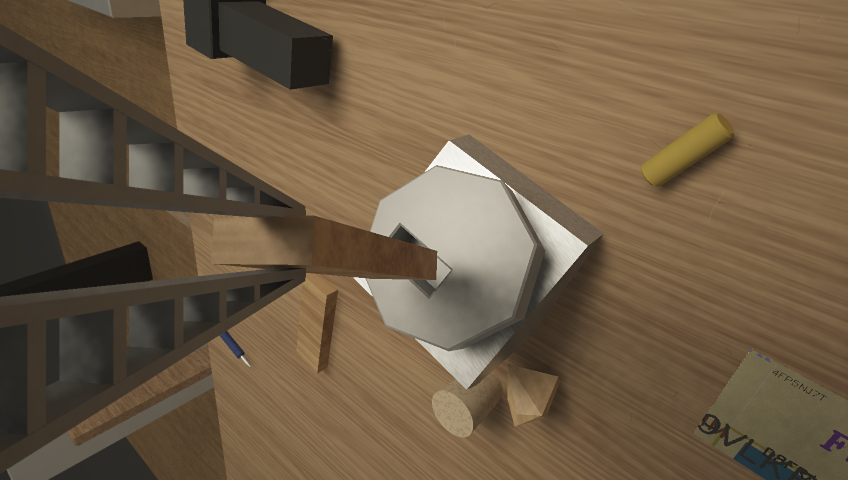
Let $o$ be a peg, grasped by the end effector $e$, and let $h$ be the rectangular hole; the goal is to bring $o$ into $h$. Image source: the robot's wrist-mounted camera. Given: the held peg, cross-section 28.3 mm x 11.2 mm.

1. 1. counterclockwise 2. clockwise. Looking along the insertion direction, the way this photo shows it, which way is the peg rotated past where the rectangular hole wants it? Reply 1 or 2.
1
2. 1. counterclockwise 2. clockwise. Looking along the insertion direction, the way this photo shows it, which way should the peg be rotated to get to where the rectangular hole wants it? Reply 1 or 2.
2
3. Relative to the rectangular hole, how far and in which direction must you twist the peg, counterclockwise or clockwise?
Twist it 39° clockwise.
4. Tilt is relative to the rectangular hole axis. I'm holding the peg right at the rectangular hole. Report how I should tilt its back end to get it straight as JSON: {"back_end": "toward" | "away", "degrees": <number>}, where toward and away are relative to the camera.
{"back_end": "away", "degrees": 2}
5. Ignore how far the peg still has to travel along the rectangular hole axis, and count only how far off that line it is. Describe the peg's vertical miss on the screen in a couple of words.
Too far down
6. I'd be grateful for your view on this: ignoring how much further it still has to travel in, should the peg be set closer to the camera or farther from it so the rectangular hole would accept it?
farther
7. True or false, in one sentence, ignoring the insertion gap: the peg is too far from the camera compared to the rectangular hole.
False, it is not too far from the camera.
